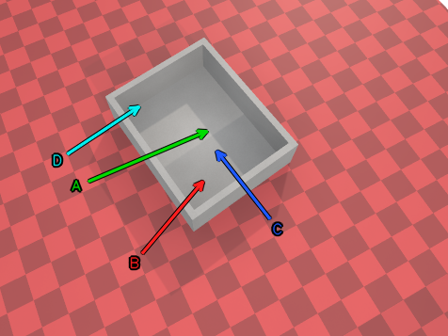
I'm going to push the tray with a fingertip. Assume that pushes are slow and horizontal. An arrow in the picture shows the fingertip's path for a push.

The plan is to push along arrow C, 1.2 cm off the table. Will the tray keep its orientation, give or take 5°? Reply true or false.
true
